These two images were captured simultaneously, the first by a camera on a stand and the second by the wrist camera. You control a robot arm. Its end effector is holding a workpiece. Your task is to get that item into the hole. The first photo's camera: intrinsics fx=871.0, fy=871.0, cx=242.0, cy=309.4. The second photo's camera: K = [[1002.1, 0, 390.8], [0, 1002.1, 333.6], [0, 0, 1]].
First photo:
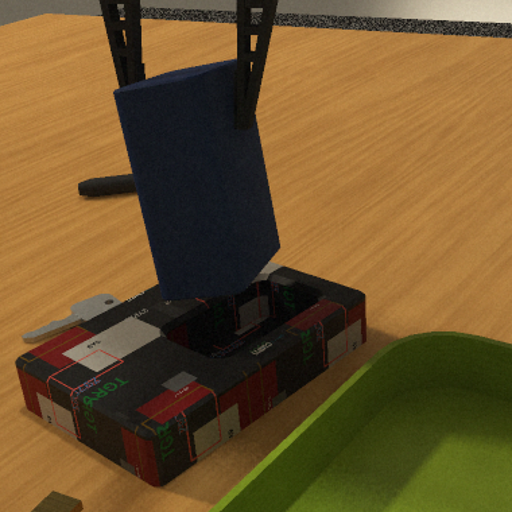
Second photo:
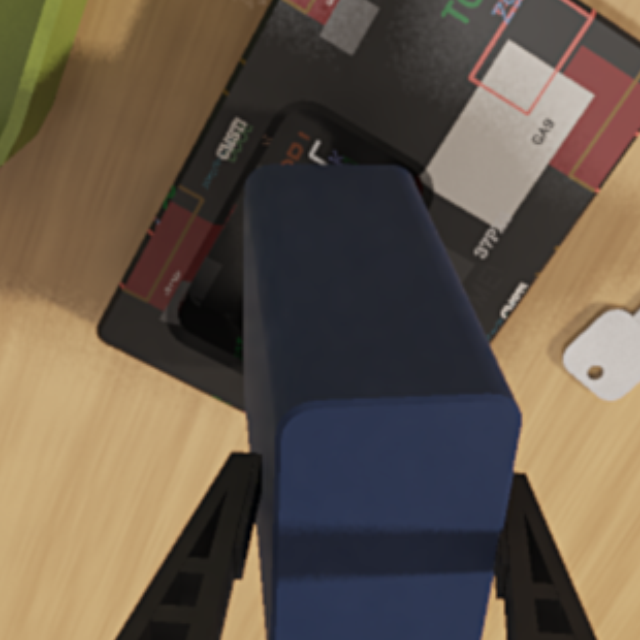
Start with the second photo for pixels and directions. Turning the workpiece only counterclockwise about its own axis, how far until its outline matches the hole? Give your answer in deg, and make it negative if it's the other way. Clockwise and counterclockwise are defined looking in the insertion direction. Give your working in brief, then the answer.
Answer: Across its leading end, its midline runs from (247, 296) to (399, 293)
Matched to the hole, that would run from (256, 264) to (388, 323)
So it's rolled about 28° counterclockwise
Final answer: -28
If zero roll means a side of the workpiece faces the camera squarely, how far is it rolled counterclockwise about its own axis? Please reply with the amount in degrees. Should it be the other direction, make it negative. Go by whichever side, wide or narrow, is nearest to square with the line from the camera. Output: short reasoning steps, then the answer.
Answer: Across its leading end, its midline runs from (247, 296) to (399, 293)
Square to the camera, that would run from (249, 312) to (399, 277)
So it's rolled about 14° clockwise
Final answer: -14
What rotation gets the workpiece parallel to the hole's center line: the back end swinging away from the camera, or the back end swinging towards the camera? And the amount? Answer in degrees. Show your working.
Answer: Leading end at (324, 294)
50 mm back along its center line: (366, 470)
If it were straight, that would be at (316, 430)
The difference has a component of 38.3 px away from the camera
At about 6.09 px/mm, that's 38.3 / 6.09 = 6.3 mm
Its back end leans asin(6.3 / 50) = 7° that way, so its leading end points towards the camera
Final answer: Towards, 7 deg
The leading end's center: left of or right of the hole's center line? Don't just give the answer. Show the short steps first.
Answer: Leading end at (324, 294), hole at (296, 256)
Gap along the axis ≈ 14.6 mm
Pushed straight in, it lands at (326, 266)
Its miss has a component of 30.5 px right
Scale that way ≈ 5.08 px/mm
Offset = 30.5 / 5.08 = 6.0 mm
Final answer: Right
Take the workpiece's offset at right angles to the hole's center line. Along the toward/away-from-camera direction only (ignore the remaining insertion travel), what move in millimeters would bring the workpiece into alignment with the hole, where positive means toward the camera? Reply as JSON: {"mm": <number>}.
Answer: {"mm": 1.4}
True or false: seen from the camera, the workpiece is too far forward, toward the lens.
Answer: False
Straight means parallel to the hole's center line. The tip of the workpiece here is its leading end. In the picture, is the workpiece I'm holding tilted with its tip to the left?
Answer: Yes
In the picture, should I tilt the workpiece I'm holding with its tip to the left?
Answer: No
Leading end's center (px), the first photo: (224, 272)
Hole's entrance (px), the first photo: (243, 312)
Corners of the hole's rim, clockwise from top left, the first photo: (159, 331), (261, 273), (324, 294), (221, 358)
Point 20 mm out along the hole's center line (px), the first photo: (237, 261)
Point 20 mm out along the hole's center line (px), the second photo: (291, 295)
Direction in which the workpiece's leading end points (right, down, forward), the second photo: [-0.17, -0.54, 0.83]
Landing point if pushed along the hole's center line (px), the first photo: (228, 308)
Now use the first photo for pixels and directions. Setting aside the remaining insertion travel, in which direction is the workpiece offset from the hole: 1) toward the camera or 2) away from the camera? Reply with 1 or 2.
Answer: 2
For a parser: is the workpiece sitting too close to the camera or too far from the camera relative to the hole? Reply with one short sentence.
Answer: It is too far from the camera.
